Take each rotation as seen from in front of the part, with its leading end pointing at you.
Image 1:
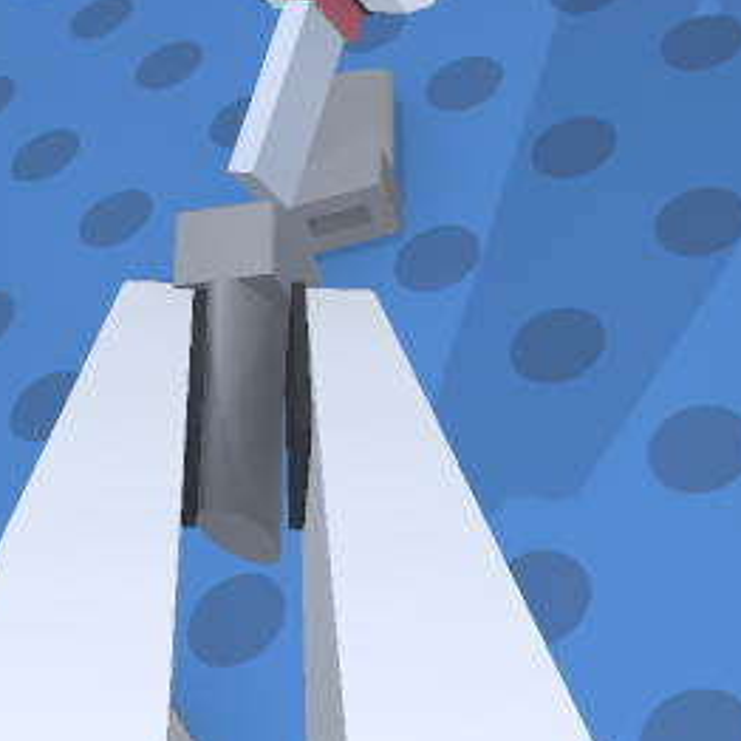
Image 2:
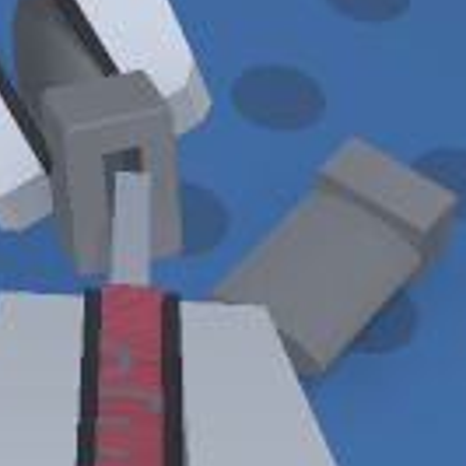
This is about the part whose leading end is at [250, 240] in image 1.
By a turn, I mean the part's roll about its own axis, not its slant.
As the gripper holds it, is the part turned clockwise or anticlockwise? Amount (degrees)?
21° clockwise
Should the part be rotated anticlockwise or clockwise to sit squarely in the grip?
anticlockwise
